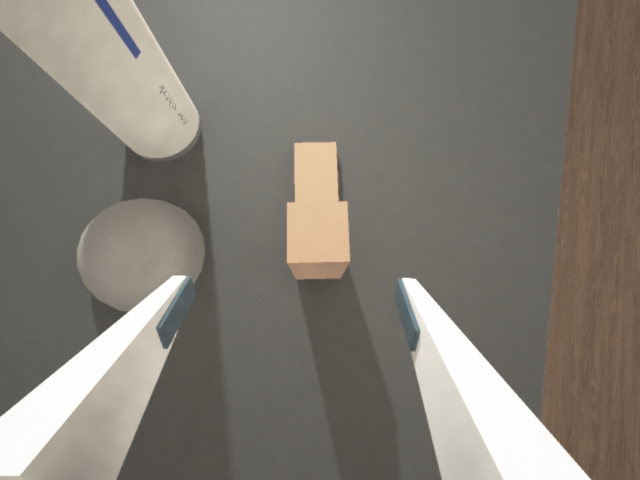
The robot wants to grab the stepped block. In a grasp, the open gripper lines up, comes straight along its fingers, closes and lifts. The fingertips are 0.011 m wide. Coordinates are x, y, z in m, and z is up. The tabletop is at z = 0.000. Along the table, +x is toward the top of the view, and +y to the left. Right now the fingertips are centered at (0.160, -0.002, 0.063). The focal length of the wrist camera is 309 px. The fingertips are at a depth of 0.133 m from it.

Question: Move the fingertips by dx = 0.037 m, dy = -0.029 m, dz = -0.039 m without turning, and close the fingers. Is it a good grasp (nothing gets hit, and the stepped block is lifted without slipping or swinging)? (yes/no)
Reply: yes

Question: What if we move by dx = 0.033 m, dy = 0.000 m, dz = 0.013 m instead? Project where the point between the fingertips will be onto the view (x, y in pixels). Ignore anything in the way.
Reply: (294, 203)

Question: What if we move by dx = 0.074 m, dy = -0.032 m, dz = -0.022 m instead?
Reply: (357, 157)
